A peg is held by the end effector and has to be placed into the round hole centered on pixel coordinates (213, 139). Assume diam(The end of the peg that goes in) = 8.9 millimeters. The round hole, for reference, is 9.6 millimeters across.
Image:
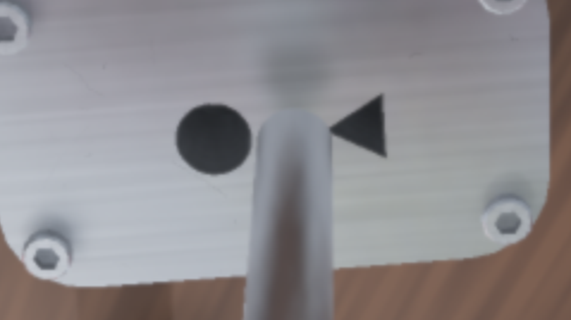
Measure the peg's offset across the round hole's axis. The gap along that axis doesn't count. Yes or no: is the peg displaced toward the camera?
Yes
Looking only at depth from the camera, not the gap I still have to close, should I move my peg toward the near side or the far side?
Toward the far side.
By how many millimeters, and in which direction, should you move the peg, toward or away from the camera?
4.7 mm away from the camera
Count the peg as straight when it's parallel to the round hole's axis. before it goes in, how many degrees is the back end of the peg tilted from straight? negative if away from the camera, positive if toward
-6°
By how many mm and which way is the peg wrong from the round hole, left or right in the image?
9.7 mm right
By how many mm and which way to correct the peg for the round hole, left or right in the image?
9.7 mm left
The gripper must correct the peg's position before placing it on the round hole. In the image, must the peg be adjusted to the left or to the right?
To the left
